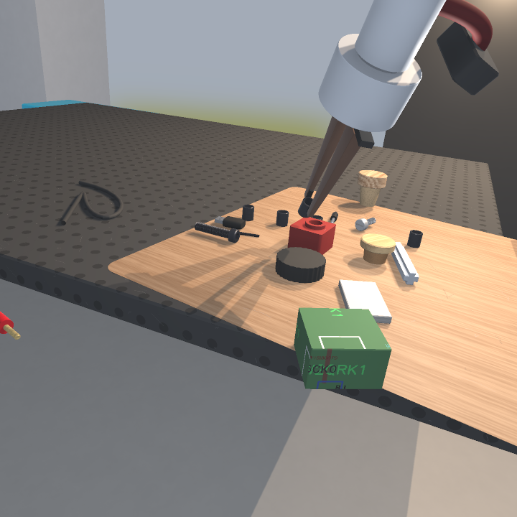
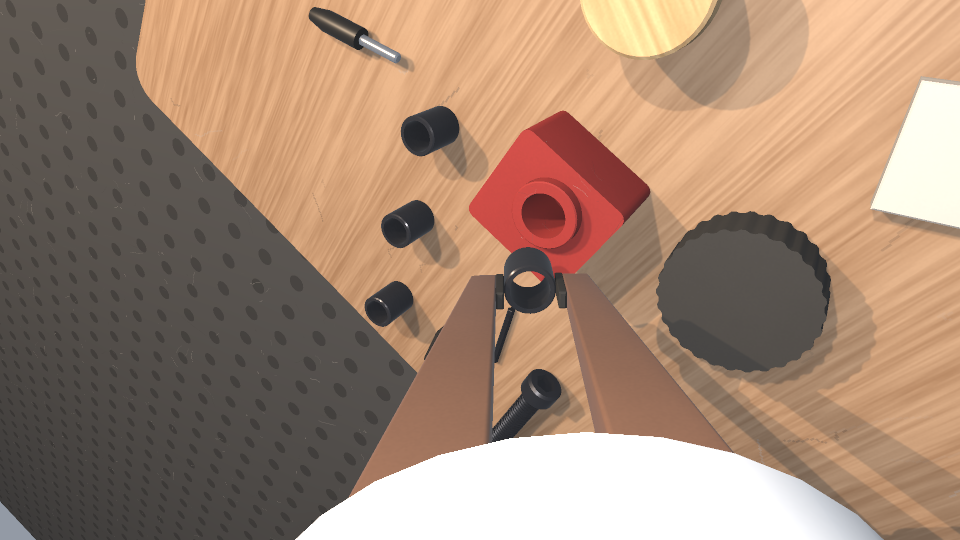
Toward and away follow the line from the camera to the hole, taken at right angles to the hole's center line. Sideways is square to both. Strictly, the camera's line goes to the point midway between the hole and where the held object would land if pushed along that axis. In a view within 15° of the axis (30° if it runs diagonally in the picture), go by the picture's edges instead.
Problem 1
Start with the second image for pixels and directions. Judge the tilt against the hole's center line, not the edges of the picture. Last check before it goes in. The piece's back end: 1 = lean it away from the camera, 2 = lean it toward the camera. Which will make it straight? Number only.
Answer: 1
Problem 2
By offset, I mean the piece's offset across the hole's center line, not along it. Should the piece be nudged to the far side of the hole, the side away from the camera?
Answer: No
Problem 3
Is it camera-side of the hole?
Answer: No.
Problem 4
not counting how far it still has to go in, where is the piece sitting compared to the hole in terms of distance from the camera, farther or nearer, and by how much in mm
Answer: farther, 10.2 mm
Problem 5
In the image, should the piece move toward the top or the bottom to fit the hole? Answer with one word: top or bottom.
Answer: top
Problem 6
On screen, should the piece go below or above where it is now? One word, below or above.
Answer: above
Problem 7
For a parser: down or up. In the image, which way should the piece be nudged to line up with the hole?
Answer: up
